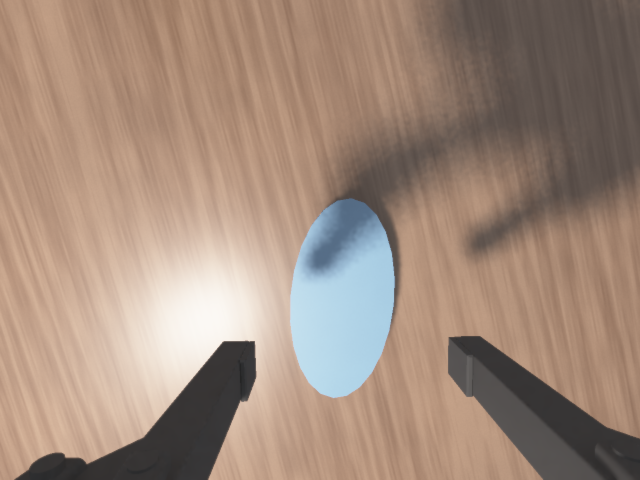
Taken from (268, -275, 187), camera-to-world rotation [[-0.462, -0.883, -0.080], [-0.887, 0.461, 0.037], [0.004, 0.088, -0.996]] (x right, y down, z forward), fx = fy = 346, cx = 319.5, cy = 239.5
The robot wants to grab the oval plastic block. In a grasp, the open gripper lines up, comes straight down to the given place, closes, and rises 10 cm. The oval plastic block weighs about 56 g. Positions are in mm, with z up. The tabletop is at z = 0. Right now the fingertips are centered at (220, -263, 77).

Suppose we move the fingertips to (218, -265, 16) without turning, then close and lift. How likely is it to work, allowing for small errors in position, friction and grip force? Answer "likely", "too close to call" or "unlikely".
too close to call

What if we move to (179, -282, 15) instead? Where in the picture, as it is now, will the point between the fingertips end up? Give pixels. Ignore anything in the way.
(411, 358)

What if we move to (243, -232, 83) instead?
(231, 345)
